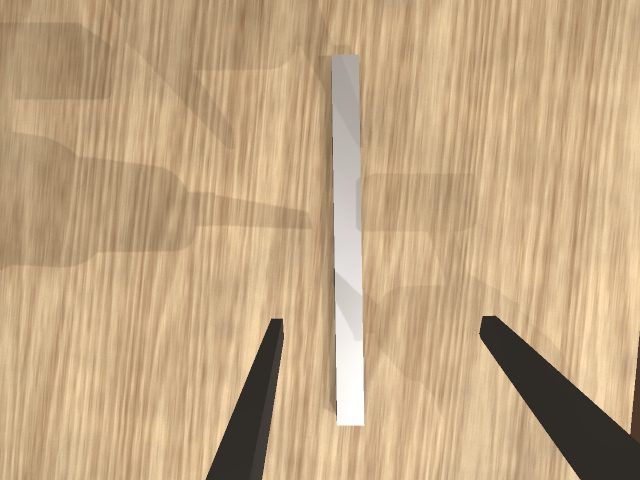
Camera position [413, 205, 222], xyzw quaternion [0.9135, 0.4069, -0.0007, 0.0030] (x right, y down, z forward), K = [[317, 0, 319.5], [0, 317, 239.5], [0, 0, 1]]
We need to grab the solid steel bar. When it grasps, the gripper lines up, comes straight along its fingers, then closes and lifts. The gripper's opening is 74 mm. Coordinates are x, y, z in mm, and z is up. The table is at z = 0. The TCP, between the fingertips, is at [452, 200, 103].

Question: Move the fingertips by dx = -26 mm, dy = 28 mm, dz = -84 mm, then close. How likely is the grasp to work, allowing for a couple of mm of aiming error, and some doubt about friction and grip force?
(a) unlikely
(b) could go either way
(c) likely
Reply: a

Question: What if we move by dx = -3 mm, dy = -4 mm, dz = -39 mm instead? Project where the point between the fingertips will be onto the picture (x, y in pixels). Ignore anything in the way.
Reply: [356, 306]
